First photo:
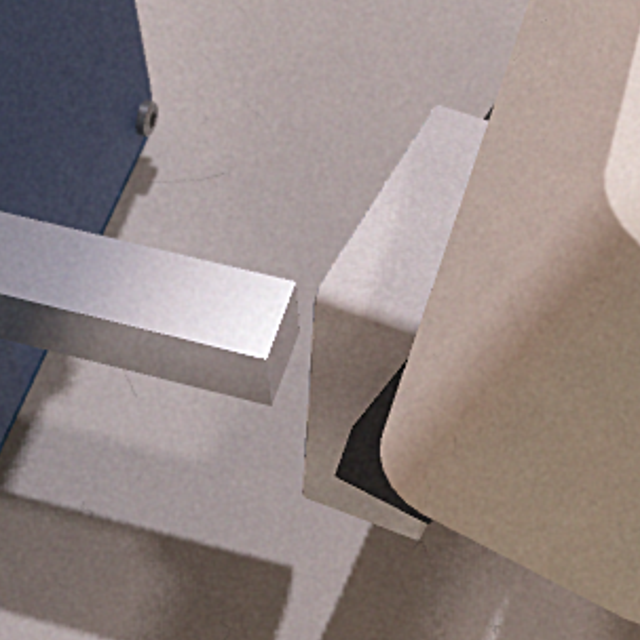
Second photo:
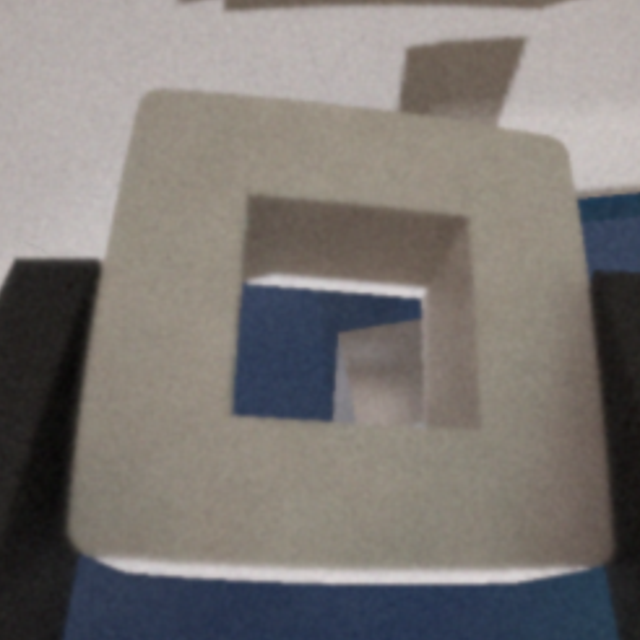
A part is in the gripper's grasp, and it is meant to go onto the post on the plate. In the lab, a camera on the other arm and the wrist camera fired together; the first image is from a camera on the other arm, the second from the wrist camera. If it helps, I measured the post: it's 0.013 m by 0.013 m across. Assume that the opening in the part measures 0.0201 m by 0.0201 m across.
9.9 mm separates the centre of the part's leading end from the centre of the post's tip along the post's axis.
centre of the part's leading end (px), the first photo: (369, 300)
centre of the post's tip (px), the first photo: (283, 344)
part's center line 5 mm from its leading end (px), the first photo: (402, 312)
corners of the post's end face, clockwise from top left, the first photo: (295, 282), (299, 331), (271, 406), (266, 359)
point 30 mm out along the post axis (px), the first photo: (490, 395)
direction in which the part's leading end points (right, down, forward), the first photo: [-0.93, -0.32, 0.20]
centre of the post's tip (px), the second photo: (401, 373)
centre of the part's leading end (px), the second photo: (330, 375)
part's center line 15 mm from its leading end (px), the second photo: (353, 319)
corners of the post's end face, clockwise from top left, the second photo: (338, 332), (441, 315), (466, 414), (359, 434)
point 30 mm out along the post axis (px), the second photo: (440, 257)
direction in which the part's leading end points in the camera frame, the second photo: [-0.21, 0.37, 0.90]
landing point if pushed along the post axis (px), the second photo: (329, 402)
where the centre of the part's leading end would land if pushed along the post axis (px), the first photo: (302, 284)

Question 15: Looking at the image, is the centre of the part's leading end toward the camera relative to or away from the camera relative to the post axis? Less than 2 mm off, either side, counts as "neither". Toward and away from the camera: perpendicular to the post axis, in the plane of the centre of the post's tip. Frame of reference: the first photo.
away

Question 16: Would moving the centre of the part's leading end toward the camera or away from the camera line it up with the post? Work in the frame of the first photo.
toward

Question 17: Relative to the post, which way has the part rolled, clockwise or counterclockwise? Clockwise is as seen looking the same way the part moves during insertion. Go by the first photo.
clockwise

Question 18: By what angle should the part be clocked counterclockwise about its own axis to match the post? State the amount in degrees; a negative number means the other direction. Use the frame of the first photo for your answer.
12

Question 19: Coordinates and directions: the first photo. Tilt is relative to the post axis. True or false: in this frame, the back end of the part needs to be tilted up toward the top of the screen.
True

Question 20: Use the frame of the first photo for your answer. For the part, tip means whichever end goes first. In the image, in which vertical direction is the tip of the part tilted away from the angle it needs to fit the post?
Up

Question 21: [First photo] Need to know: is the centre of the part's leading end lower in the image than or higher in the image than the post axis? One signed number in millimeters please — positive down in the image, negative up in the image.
-9

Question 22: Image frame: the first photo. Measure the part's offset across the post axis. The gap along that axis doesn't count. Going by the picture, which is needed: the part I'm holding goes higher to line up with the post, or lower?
lower

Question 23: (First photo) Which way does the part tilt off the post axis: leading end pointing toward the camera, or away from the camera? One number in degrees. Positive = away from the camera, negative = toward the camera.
4

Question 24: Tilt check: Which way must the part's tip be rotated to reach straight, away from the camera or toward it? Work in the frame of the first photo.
The tip must be rotated 4° toward the camera.
